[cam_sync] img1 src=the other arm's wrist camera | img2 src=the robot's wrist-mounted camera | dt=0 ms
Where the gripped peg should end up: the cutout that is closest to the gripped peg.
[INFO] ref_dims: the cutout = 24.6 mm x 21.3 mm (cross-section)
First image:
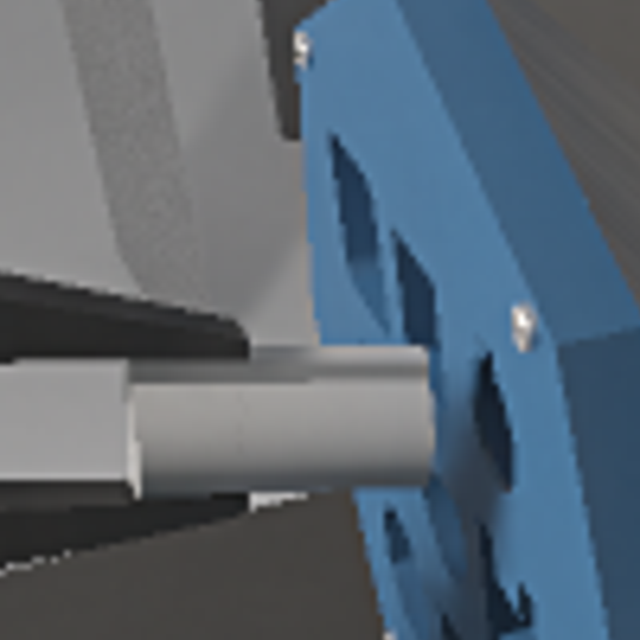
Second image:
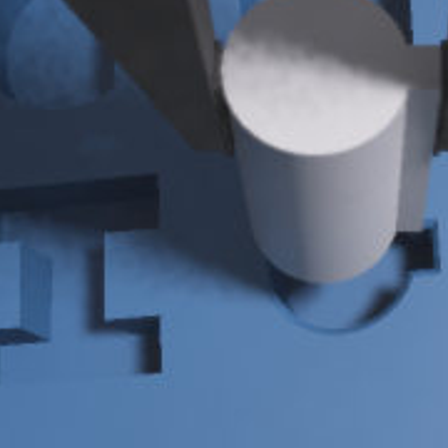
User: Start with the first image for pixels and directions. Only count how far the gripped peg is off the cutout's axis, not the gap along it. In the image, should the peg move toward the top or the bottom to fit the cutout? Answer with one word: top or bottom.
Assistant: bottom

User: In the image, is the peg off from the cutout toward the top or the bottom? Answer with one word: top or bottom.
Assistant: top

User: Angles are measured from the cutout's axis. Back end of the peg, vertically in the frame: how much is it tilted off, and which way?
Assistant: 11°, up

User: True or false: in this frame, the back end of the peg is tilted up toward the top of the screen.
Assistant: True

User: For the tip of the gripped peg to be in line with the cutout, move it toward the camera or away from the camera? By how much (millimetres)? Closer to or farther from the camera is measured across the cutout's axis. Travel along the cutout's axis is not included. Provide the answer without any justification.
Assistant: 2.7 mm toward

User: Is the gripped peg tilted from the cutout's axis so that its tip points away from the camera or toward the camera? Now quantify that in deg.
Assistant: 1° away

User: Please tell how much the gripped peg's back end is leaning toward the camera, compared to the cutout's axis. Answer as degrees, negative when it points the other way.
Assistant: +1
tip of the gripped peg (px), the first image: (420,426)
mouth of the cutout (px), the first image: (492,424)
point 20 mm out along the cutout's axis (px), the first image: (375,449)
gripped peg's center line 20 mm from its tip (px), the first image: (297,428)
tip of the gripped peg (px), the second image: (324,212)
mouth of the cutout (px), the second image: (336,255)
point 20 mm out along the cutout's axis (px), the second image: (309,221)
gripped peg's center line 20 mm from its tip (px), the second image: (321,157)
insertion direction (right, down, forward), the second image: [0.17, 0.25, 0.95]
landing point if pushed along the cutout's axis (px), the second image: (338,232)
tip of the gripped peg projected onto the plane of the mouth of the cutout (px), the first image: (485,412)
